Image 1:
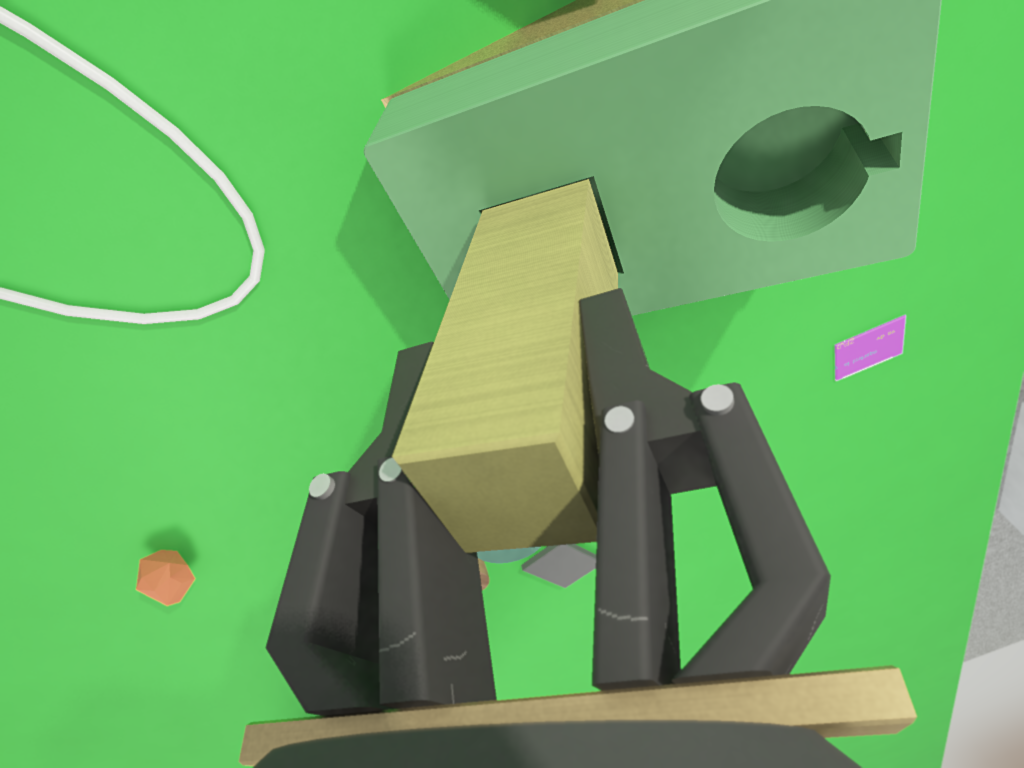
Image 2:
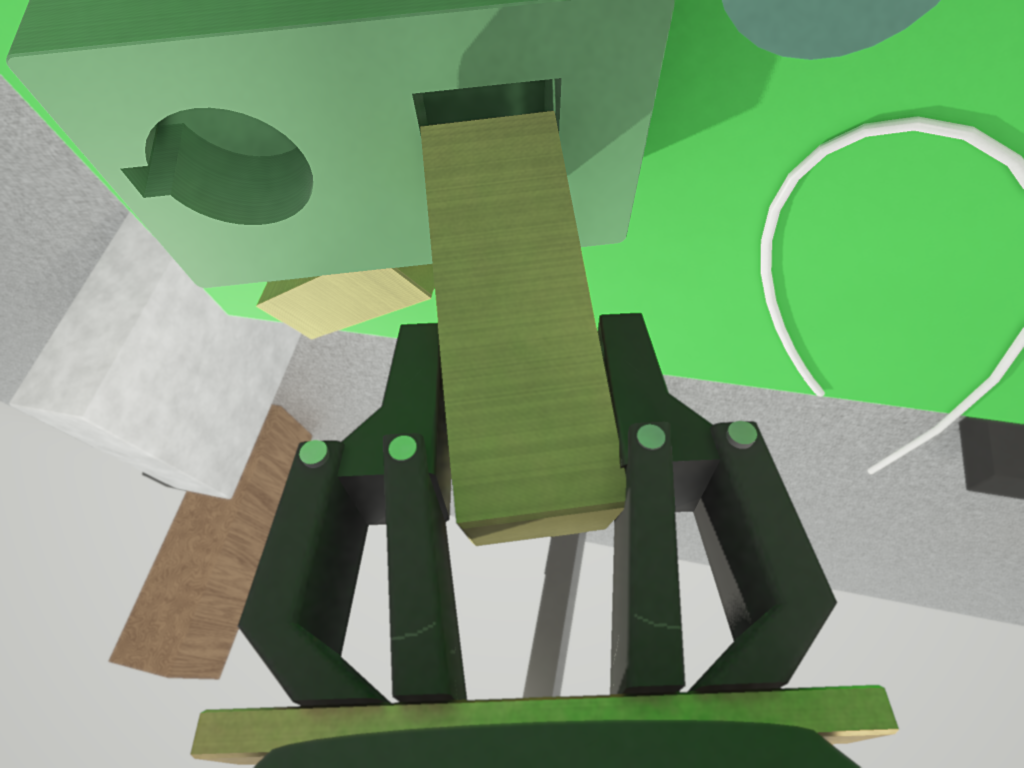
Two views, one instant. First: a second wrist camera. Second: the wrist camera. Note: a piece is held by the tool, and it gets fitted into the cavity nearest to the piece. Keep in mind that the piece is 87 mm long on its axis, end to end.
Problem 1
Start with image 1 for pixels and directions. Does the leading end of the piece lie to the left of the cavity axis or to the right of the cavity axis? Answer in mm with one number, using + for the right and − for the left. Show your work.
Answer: Leading end at (552, 241), cavity at (553, 243)
Gap along the axis ≈ 2.9 mm
Pushed straight in, it lands at (552, 235)
Its miss has a component of 1.4 px to the left
Scale that way ≈ 3.59 px/mm
Offset = 1.4 / 3.59 = 0.4 mm
=> -0.4

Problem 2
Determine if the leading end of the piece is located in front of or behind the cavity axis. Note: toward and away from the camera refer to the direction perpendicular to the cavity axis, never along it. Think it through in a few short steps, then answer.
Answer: Image 1: leading end at (552, 241), cavity at (553, 243)
Image 2: leading end at (491, 162), cavity at (491, 145)
Let g be the gap along the axis, d the offset away from image 1's camera, and s the offset to the right in image 1
s ≈ -0.4 mm
In image 1 it looks -0.3 mm out along the axis: 0.58 g + 0.82 d = -0.3
In image 2 it looks 3.8 mm out along the axis: 0.67 g - 0.67 d - 0.32 s = 3.8
Solving: g = 3.0 mm, d = -2.5 mm
=> In front

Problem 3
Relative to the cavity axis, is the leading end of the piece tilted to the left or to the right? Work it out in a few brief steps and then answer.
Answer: Leading end at (552, 241)
50 mm back along its center line: (530, 362)
If it were straight, that would be at (539, 376)
The difference has a component of 10.7 px to the left
At about 4.61 px/mm, that's 10.7 / 4.61 = 2.3 mm
Its back end leans asin(2.3 / 50) = 3° that way, so its leading end points to the right
=> Right

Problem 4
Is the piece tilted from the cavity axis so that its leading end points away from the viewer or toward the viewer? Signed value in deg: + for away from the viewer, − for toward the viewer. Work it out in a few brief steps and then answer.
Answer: Leading end at (552, 241)
50 mm back along its center line: (530, 362)
If it were straight, that would be at (539, 376)
The difference has a component of 12.0 px toward the viewer
At about 3.14 px/mm, that's 12.0 / 3.14 = 3.8 mm
Its back end leans asin(3.8 / 50) = 4° that way, so its leading end points away from the viewer
=> 4

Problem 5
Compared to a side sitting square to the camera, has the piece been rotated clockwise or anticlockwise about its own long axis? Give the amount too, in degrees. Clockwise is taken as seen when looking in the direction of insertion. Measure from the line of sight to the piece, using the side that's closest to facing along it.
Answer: 28° anticlockwise
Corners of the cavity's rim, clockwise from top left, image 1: (478, 210), (593, 175), (624, 273), (520, 298)
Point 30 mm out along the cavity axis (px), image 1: (547, 314)
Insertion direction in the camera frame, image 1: [0.10, -0.74, 0.66]
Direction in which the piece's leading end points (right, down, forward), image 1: [0.14, -0.69, 0.71]
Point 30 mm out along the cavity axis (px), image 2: (504, 245)
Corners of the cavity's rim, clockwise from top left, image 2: (411, 93), (561, 77), (556, 187), (434, 201)
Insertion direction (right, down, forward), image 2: [-0.11, -0.89, 0.44]
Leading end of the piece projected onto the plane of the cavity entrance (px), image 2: (489, 153)

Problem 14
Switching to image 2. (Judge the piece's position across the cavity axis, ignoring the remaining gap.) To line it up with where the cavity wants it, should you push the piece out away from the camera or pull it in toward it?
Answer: Pull in
